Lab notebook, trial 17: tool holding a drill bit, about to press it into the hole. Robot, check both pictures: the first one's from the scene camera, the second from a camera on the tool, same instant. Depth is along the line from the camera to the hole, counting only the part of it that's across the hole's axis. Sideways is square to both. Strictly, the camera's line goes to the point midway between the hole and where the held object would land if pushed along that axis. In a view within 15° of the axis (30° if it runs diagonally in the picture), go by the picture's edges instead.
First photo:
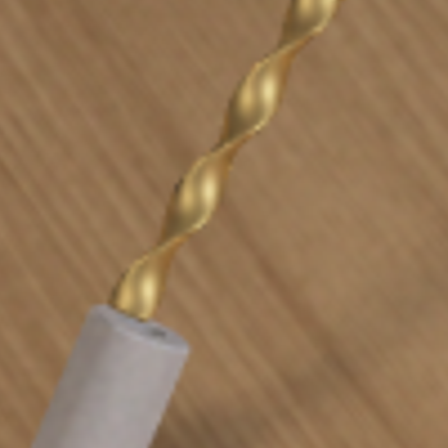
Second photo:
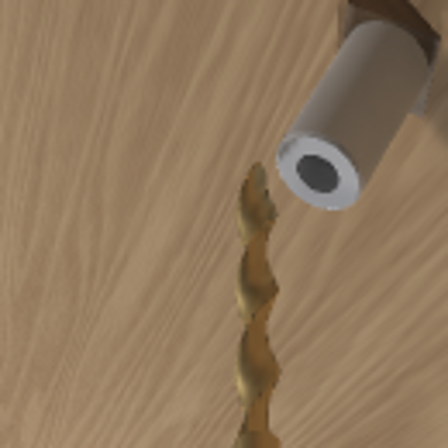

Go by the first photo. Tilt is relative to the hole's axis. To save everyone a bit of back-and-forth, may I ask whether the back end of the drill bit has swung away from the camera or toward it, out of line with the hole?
Away
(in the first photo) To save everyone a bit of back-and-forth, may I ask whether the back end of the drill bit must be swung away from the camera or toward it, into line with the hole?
Toward
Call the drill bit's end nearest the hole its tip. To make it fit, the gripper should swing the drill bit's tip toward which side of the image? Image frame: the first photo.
Right
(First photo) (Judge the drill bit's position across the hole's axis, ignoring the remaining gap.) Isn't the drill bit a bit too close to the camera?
Yes
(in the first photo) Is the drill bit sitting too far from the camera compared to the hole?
No
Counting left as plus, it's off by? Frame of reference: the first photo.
1.7 mm
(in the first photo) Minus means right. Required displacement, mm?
-1.7 mm
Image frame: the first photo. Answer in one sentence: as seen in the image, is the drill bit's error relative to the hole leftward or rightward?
Its error is leftward.
